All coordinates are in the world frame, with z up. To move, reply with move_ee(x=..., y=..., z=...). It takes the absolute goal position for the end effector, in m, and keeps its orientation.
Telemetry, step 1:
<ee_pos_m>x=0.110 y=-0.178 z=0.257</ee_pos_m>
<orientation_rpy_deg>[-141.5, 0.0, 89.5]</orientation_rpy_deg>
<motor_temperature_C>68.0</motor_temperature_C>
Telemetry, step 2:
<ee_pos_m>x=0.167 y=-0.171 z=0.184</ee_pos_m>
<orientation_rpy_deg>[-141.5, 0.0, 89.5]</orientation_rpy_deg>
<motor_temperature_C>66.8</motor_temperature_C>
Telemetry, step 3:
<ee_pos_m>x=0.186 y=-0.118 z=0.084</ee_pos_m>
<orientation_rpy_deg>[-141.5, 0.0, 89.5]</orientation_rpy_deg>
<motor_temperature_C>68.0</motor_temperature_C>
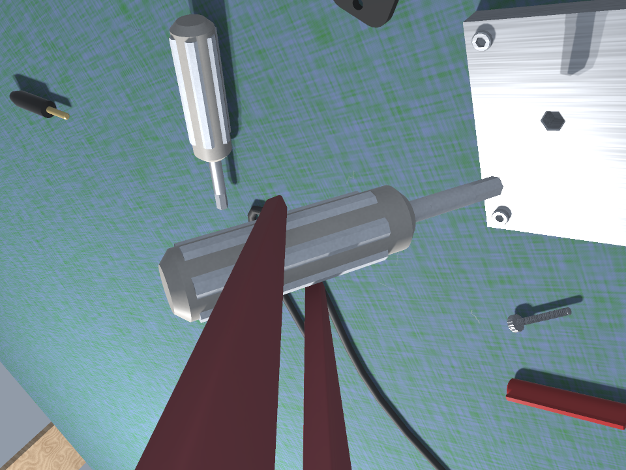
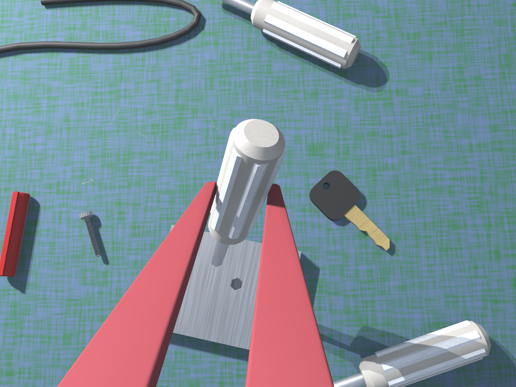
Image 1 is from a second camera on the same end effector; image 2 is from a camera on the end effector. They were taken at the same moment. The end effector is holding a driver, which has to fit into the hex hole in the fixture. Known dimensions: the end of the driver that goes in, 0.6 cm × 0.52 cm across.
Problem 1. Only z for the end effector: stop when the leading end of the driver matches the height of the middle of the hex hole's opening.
move_ee(x=0.186, y=-0.118, z=0.063)
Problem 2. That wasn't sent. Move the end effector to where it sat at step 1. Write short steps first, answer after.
Now at x=0.186 y=-0.118 z=0.084
Move by x=-0.076 y=-0.060 z=0.173
x: 0.186 - 0.076 = 0.110
y: -0.118 - 0.060 = -0.178
z: 0.084 + 0.173 = 0.257
=> move_ee(x=0.110, y=-0.178, z=0.257)
